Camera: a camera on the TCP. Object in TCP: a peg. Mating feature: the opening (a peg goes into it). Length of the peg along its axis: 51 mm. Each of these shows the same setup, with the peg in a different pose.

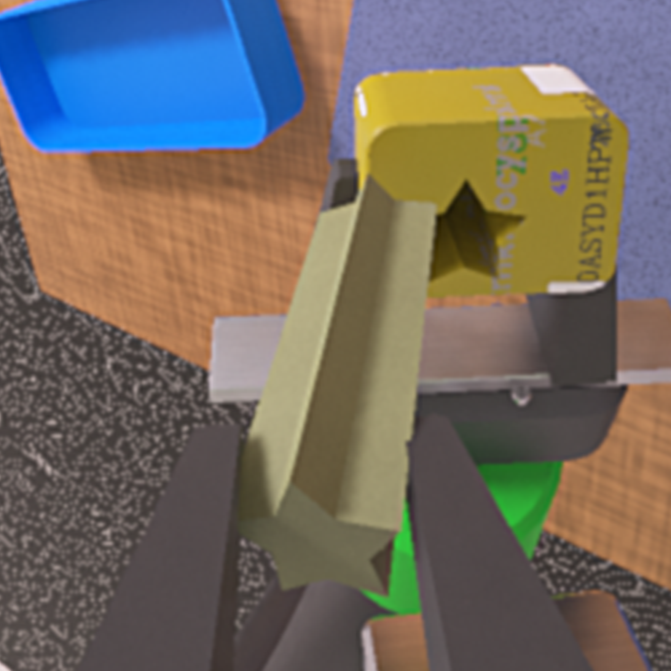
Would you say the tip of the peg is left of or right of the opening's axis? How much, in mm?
left, 12.9 mm
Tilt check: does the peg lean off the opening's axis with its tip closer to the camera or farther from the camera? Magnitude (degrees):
closer, 4°
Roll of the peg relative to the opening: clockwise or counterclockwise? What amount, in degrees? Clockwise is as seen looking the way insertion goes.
counterclockwise, 12°
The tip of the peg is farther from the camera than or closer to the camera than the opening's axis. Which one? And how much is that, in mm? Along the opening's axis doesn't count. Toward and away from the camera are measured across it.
closer, 18.5 mm
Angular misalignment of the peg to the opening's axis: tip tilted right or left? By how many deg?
right, 15°
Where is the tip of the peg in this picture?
[381, 224]

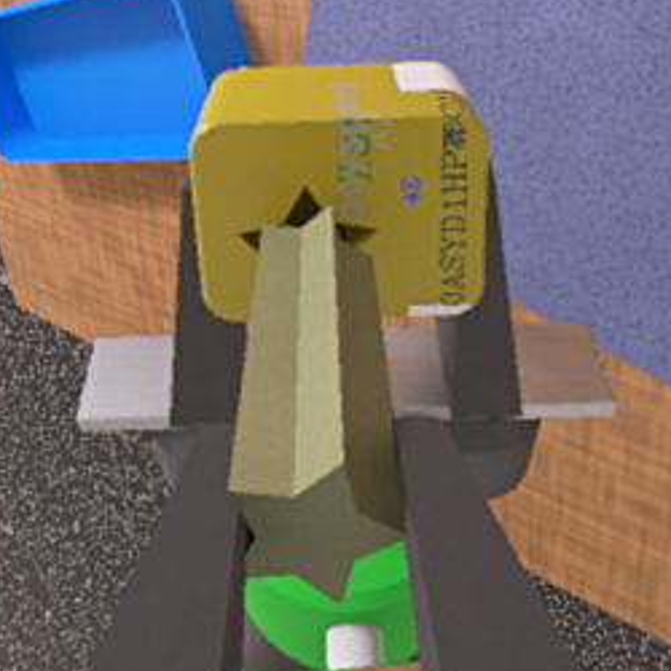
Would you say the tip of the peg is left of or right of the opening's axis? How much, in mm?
right, 0.7 mm
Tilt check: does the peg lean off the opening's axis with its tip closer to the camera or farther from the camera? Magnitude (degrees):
0°
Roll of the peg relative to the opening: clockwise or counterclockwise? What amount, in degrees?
clockwise, 20°
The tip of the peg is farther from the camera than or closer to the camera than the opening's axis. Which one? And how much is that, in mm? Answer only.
closer, 0.8 mm
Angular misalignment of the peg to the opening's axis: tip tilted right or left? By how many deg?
0°
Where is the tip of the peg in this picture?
[312, 256]

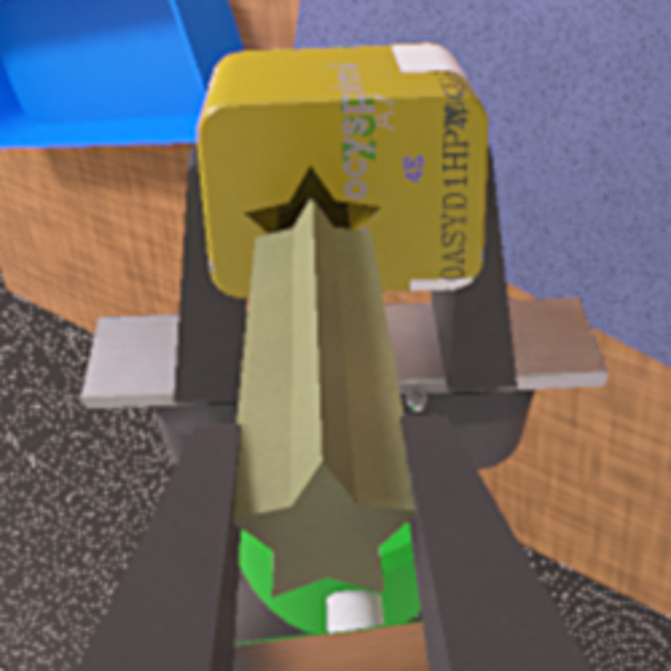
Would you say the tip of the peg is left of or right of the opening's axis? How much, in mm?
0.0 mm
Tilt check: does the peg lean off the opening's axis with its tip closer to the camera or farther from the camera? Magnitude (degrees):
0°
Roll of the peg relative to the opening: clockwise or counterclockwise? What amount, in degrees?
0°
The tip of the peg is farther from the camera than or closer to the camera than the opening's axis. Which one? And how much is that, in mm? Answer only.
0.0 mm
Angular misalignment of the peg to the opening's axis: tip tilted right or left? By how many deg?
0°
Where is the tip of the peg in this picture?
[314, 251]

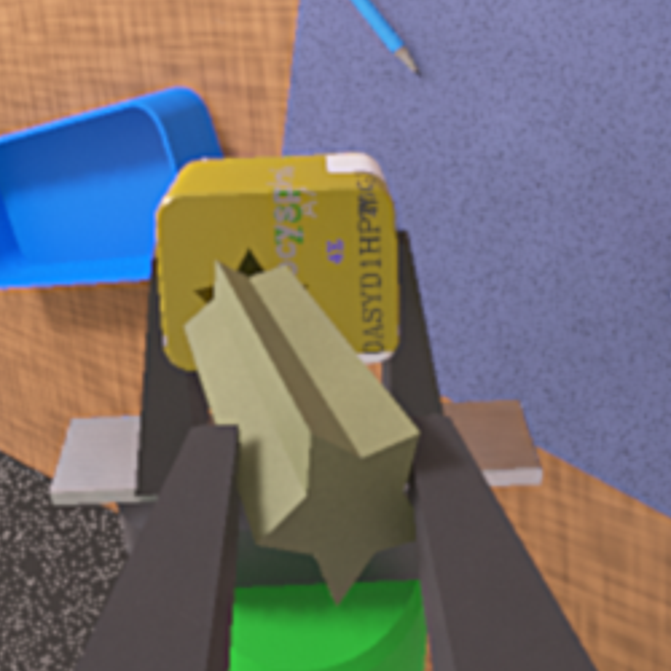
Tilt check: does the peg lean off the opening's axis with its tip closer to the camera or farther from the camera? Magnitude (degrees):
farther, 5°
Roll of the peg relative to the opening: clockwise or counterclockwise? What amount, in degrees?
counterclockwise, 23°
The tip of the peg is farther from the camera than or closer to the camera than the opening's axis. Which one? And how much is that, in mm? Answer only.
closer, 11.7 mm
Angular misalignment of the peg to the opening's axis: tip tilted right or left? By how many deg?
left, 16°
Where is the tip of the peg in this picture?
[243, 310]

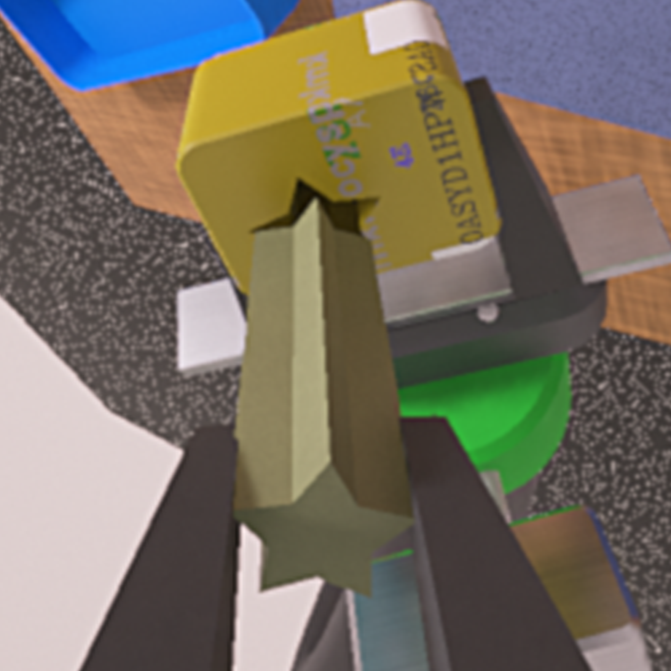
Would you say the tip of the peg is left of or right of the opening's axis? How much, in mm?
left, 1.6 mm
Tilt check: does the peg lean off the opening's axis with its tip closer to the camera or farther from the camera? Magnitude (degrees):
farther, 12°
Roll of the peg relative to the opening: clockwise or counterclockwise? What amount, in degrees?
clockwise, 23°
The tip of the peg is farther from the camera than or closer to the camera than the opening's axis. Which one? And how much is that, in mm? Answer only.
closer, 0.9 mm
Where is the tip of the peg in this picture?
[311, 251]

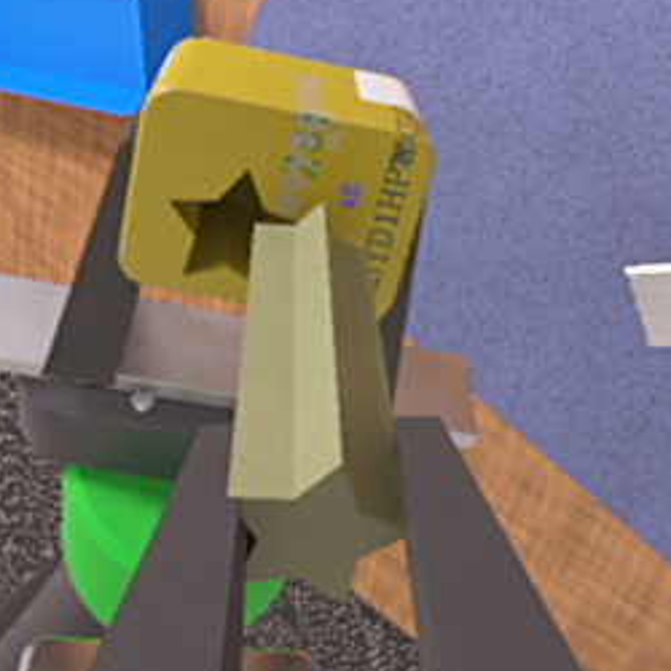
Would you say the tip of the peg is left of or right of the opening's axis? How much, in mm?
right, 11.9 mm
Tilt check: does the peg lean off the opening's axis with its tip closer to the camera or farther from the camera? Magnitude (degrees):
0°
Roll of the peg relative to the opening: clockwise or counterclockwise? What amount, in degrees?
clockwise, 4°
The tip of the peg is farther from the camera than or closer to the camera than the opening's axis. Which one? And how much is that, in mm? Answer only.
farther, 0.7 mm
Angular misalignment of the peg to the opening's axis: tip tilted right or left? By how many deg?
0°
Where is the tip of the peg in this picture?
[306, 253]

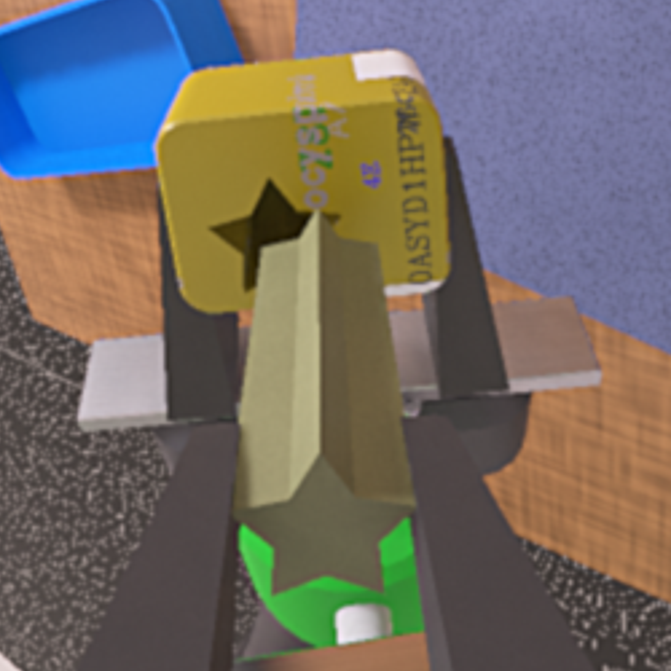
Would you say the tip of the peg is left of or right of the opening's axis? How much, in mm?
right, 7.3 mm
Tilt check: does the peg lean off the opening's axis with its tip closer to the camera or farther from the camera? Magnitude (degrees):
farther, 2°
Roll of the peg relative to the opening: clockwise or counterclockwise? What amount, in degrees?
clockwise, 3°
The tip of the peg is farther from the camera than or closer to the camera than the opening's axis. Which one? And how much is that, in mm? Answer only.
closer, 0.4 mm
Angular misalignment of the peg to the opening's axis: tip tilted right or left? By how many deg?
right, 1°
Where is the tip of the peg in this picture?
[320, 262]

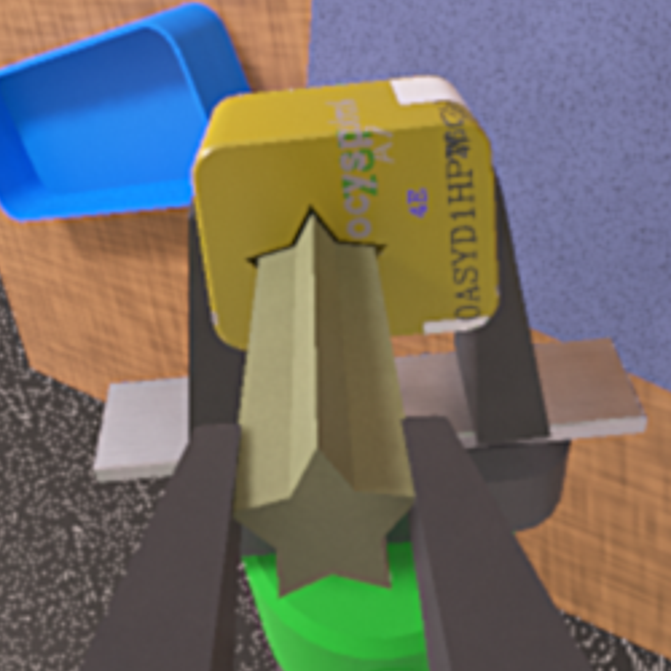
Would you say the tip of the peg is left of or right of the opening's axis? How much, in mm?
right, 0.1 mm
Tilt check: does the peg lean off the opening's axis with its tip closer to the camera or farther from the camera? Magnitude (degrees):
0°
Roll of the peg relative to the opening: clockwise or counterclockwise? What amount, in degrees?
0°
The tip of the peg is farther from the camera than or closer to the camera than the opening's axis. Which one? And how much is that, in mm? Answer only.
closer, 0.7 mm
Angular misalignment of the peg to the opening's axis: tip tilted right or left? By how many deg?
0°
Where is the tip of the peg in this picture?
[318, 269]
